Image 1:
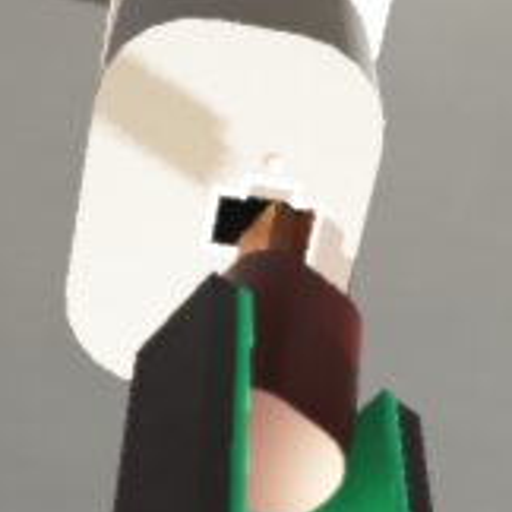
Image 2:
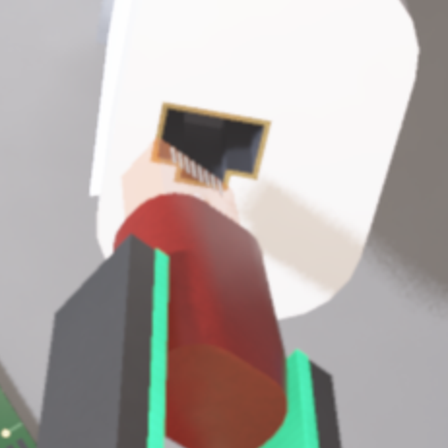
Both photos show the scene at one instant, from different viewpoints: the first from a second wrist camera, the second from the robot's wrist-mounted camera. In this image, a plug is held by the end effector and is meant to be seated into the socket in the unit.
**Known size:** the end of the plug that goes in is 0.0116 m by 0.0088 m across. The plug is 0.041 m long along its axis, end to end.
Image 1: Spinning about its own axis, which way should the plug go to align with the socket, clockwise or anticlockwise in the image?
It should go anticlockwise.
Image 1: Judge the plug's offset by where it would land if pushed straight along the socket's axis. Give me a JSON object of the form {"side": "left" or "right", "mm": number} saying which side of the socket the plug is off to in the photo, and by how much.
{"side": "right", "mm": 4.0}
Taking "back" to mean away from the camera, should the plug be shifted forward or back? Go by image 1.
back
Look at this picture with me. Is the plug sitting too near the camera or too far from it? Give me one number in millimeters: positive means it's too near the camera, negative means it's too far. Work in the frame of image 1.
+1.2 mm
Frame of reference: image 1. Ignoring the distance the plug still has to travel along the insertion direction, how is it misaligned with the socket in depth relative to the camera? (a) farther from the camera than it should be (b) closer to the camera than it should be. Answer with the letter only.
b
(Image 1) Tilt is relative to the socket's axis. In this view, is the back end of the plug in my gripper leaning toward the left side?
Yes
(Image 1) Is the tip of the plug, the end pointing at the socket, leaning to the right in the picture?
Yes
